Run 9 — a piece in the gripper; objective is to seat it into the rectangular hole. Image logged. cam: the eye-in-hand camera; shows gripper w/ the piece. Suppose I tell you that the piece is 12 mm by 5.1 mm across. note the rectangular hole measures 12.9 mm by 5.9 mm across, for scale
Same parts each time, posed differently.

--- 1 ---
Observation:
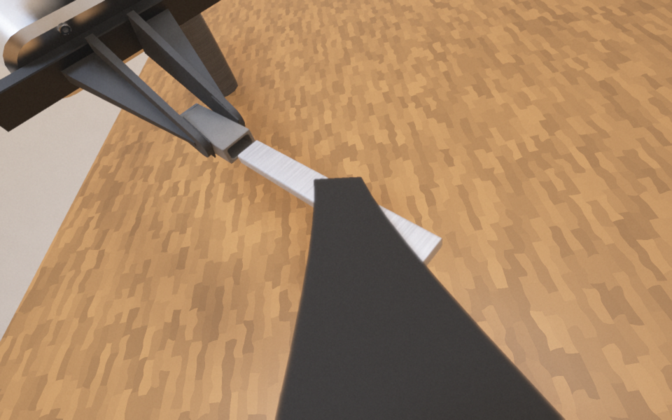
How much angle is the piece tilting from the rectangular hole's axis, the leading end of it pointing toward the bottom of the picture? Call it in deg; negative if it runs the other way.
0
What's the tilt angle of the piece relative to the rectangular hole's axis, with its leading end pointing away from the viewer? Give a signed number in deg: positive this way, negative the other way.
0
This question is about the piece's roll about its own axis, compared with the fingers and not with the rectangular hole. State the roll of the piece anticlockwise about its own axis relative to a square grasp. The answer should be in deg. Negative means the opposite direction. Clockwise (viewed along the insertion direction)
20
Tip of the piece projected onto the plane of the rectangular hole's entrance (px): (240, 146)
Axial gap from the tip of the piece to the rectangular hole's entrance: 7 mm

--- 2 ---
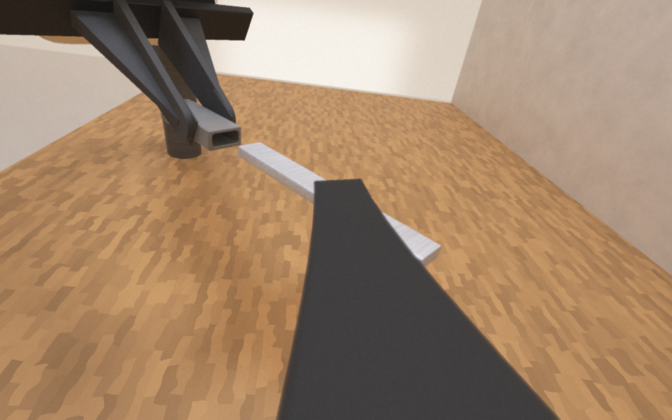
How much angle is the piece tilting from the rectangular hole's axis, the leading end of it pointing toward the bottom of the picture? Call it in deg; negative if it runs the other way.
-1
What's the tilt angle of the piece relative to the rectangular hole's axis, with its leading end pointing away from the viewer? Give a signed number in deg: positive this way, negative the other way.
-1
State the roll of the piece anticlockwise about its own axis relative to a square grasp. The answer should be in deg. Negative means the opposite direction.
-10
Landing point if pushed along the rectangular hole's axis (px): (239, 143)
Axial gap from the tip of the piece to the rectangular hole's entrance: 9 mm

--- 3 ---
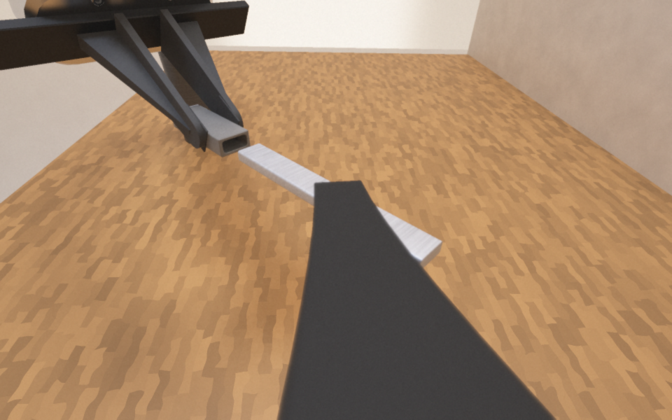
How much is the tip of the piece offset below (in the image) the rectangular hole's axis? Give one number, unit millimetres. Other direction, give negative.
0
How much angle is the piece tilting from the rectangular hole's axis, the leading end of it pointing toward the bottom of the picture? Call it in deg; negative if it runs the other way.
0
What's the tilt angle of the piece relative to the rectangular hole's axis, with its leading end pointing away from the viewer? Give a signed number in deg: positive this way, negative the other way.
0
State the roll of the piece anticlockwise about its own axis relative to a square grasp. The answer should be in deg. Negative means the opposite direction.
0
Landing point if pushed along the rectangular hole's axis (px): (235, 143)
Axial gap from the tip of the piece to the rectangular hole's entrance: 12 mm

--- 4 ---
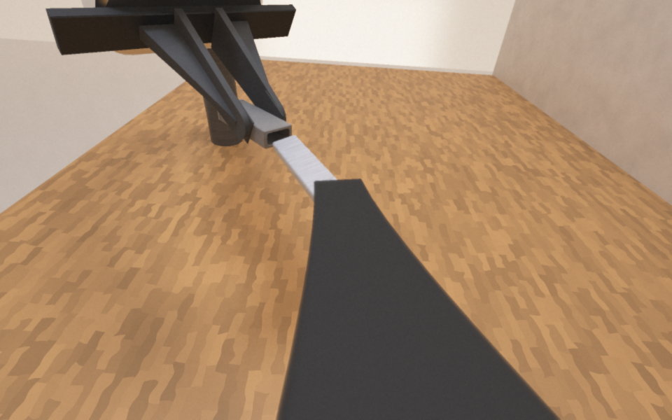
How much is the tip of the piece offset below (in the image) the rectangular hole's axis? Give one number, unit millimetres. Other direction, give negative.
1
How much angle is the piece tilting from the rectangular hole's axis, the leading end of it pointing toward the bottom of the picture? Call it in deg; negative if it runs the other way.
-10
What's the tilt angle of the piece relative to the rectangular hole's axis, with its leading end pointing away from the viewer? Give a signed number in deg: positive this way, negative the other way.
12
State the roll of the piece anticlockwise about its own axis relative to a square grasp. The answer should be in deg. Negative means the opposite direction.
10
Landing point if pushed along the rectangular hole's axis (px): (278, 139)
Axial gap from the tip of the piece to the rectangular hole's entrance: 5 mm
